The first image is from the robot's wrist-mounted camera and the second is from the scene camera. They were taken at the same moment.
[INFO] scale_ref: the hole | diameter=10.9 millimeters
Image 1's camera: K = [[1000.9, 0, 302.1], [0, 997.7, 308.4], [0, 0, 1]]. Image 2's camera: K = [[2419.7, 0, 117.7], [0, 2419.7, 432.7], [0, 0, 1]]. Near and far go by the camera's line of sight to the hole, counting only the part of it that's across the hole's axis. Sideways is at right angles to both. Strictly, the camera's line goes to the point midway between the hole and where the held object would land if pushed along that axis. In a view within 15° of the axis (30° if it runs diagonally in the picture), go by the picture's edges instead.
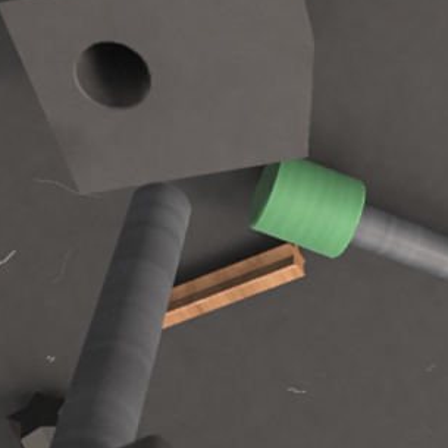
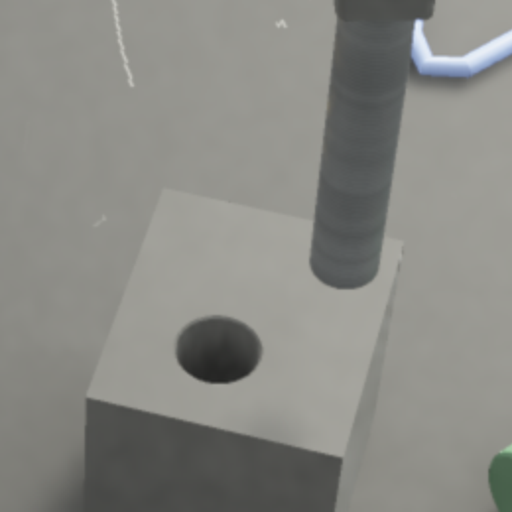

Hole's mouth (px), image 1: [112, 76]
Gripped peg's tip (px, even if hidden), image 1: [161, 204]
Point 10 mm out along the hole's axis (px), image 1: [99, 110]
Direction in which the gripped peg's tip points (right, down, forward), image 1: [0.06, -0.66, 0.75]
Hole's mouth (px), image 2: [217, 349]
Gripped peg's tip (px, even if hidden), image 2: [343, 266]
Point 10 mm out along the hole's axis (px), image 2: [222, 299]
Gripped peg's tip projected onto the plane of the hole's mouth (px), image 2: [332, 342]
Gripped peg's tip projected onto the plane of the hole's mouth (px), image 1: [175, 149]

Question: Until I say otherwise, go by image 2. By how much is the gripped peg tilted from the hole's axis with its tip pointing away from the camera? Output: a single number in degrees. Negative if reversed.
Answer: +1

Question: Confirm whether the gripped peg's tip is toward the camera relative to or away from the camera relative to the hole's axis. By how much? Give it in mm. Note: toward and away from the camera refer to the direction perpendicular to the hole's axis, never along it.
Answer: Away, 3.3 mm

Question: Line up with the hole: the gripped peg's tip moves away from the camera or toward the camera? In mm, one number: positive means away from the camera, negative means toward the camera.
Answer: -3.3

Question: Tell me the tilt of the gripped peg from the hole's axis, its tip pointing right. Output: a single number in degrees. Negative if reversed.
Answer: +1
